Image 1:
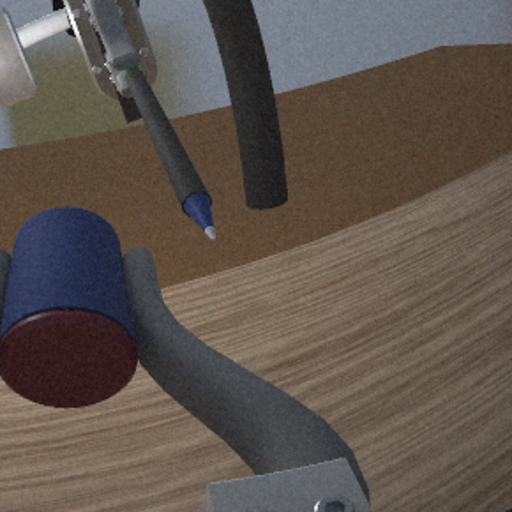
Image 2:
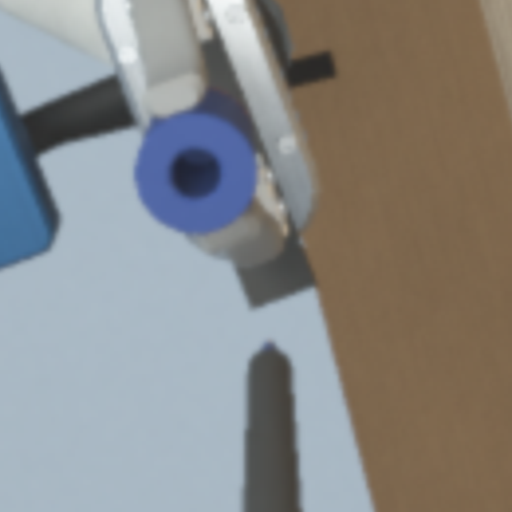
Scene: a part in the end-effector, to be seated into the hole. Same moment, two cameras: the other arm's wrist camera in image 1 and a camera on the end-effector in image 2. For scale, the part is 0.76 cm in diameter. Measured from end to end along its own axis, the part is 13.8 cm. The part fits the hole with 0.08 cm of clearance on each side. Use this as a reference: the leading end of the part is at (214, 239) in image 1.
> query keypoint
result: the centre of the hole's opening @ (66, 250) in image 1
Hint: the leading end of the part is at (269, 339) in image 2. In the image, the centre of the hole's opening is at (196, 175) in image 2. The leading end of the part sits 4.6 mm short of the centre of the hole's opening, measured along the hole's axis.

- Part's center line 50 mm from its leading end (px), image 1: (170, 150)
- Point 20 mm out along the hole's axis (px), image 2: (192, 200)
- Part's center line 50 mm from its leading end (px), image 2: (271, 443)
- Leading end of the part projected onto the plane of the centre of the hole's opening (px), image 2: (268, 331)
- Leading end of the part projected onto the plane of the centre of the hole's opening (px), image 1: (218, 250)

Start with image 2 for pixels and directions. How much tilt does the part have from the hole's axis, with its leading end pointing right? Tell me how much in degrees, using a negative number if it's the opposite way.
1

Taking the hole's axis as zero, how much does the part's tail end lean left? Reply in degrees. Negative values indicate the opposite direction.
1

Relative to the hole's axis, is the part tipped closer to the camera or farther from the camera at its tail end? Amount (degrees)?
Closer, 1°

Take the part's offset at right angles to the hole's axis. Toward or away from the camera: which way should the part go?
Toward the camera

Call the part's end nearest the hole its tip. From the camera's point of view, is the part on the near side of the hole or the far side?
The far side.
